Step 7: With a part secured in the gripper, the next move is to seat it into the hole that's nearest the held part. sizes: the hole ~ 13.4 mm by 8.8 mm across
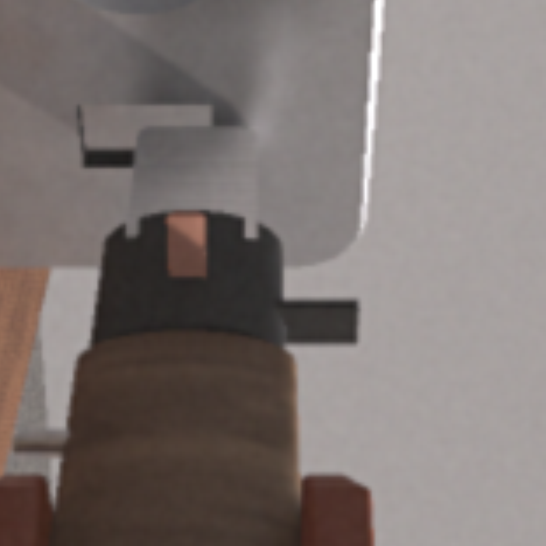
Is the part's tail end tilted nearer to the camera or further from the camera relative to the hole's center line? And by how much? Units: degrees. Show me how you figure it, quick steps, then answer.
If it were straight, the part would be seen about 44° from end-on
It's seen about 34° from end-on
Its tail end leans 44 - 34 = 10° nearer to the camera, so its leading end points further from the camera
So: Nearer, 10°
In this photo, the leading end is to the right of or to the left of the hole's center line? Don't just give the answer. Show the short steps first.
Leading end at (198, 151), hole at (146, 137)
Gap along the axis ≈ 0.7 mm
Pushed straight in, it lands at (198, 146)
Its miss has a component of 53.2 px to the right
Scale that way ≈ 9.87 px/mm
Offset = 53.2 / 9.87 = 5.4 mm
So: Right
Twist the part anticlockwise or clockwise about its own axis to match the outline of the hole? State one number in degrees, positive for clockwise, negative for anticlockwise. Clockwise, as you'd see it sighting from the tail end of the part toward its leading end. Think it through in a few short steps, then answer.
Across its leading end, its midline runs from (149, 151) to (248, 151)
Matched to the hole, that would run from (149, 151) to (248, 151)
So it's rolled about 0°
So: 0
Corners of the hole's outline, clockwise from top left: (76, 104), (211, 104), (213, 168), (83, 167)
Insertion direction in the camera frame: [0.00, -0.69, 0.73]
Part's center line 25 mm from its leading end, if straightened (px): (191, 344)
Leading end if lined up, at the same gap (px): (145, 141)
